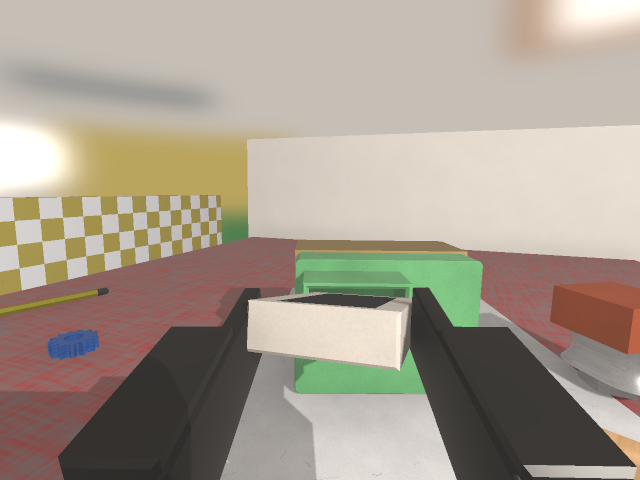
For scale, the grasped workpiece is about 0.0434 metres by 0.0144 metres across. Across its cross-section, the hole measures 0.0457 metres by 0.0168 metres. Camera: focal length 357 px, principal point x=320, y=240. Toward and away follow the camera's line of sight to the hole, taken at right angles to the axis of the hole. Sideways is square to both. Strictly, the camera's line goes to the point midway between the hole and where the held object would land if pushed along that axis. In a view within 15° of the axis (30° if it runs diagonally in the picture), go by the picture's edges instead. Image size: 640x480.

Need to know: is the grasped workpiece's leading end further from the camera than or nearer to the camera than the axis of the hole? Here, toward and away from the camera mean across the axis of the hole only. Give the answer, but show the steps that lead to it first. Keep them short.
Leading end at x=363, y=311, hole at x=357, y=306
Gap along the axis ≈ 14.8 mm
Pushed straight in, it lands at x=359, y=301
Its miss has a component of 4.5 px nearer to the camera
Scale that way ≈ 2.04 px/mm
Offset = 4.5 / 2.04 = 2.2 mm
So: nearer

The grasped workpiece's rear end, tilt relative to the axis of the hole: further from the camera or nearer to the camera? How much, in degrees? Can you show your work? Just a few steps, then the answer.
Leading end at x=363, y=311
50 mm back along its center line: x=330, y=327
If it were straight, that would be at x=387, y=369
The difference has a component of 53.5 px nearer to the camera
At about 3.21 px/mm, that's 53.5 / 3.21 = 16.7 mm
Its rear end leans asin(16.7 / 50) = 20° that way, so its leading end points further from the camera
So: 20 deg nearer

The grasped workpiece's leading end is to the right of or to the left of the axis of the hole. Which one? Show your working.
Leading end at x=363, y=311, hole at x=357, y=306
Gap along the axis ≈ 14.8 mm
Pushed straight in, it lands at x=359, y=301
Its miss has a component of 4.0 px to the right
Scale that way ≈ 2.12 px/mm
Offset = 4.0 / 2.12 = 1.9 mm
So: right

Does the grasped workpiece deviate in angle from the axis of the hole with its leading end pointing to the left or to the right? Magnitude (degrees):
13 deg right

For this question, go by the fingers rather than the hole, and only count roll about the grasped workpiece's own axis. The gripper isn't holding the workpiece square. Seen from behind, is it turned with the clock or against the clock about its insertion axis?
It's turned with the clock.

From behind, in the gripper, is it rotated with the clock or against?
with

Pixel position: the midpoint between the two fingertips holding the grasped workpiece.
x=336, y=317

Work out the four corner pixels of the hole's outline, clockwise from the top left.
x=309, y=289, x=406, y=290, x=404, y=324, x=308, y=323

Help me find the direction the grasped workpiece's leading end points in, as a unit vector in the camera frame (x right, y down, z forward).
[0.31, 0.10, 0.94]

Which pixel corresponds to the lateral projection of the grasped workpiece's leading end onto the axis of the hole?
x=361, y=317
